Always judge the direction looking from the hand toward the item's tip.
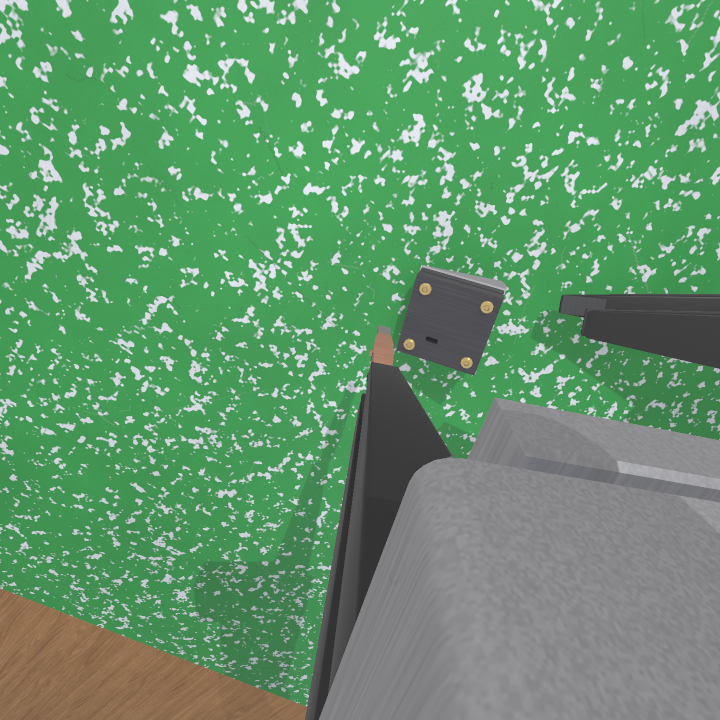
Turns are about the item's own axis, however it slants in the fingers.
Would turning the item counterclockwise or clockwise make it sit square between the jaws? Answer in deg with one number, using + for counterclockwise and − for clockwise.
0
